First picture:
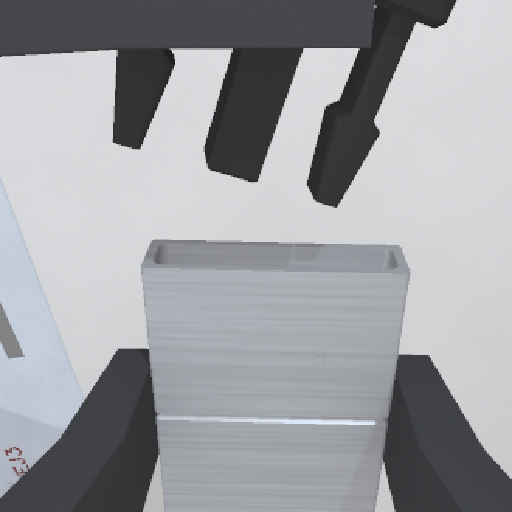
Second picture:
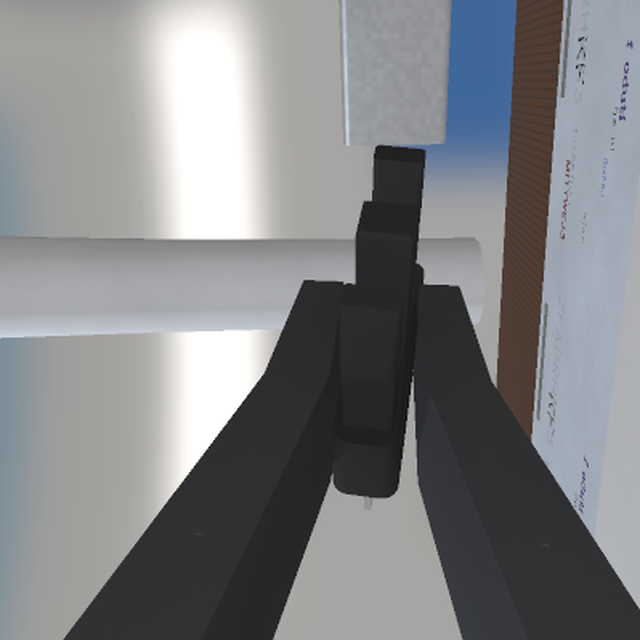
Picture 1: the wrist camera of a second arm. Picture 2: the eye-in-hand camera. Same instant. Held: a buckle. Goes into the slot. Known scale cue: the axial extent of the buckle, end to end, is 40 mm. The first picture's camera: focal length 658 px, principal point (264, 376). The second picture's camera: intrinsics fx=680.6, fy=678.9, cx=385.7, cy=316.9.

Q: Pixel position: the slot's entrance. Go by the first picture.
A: (275, 255)

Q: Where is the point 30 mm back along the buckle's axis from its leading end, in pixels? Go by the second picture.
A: (381, 359)

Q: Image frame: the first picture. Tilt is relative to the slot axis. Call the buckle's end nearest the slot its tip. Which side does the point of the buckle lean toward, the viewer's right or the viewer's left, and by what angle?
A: The viewer's left, 18°

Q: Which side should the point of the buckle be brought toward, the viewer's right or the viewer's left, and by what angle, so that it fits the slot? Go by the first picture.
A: The viewer's right, 18°

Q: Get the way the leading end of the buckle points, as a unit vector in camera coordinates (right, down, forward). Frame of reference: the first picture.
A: [-0.33, 0.77, 0.54]

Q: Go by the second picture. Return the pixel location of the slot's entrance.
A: (384, 102)

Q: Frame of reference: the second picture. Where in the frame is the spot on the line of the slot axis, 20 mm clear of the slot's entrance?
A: (385, 244)

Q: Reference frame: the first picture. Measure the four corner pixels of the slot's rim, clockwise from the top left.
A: (159, 243), (392, 248), (399, 269), (151, 263)

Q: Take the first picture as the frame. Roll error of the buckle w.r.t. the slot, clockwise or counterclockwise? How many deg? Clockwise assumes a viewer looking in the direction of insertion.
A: Counterclockwise, 10 degrees

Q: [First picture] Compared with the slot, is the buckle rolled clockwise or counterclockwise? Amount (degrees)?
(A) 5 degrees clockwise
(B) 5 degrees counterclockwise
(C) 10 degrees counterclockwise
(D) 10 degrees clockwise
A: C

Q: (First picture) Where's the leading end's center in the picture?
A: (229, 168)

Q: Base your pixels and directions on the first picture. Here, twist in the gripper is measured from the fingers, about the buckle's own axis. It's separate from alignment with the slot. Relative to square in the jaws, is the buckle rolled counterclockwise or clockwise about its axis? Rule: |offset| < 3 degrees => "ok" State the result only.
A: Counterclockwise

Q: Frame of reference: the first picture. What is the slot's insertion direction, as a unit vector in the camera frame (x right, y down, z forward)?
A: [-0.01, 0.83, 0.55]

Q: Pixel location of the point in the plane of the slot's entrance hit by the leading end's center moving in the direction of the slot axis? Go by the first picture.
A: (230, 255)

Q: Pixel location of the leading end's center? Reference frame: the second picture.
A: (387, 217)

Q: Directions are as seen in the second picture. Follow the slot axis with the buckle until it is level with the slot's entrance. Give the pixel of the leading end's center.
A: (387, 115)

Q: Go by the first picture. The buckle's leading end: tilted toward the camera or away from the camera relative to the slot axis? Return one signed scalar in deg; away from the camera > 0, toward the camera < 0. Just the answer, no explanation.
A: 1

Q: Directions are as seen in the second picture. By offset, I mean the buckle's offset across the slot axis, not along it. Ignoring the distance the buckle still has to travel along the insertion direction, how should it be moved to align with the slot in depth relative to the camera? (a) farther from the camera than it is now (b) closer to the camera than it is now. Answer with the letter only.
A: a

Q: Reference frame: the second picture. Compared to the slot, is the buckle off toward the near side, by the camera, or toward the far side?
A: Toward the near side, 6.9 mm.
